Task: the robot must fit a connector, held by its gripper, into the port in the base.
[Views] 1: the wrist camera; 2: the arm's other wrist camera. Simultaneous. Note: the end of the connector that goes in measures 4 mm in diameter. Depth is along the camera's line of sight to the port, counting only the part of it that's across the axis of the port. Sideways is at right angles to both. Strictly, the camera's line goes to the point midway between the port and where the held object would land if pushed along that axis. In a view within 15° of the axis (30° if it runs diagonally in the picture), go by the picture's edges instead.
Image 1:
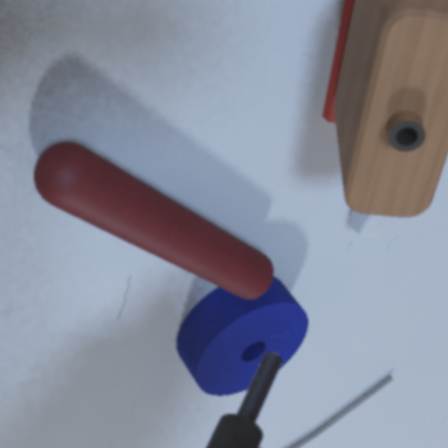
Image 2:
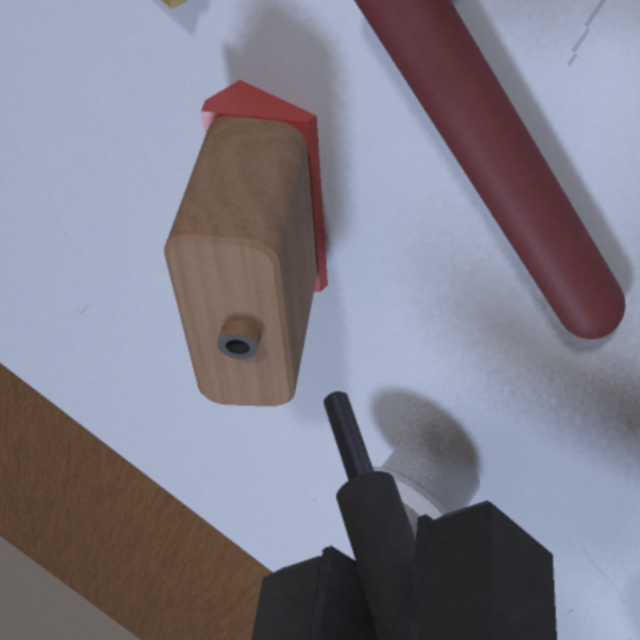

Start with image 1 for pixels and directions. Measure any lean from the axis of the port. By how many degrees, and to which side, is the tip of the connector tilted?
20° to the right

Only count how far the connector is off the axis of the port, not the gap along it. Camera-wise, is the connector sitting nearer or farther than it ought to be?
farther

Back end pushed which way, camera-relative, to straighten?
Away from the camera.

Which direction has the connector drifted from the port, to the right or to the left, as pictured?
It has drifted to the left.

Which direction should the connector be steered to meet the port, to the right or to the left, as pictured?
It should be steered to the right.
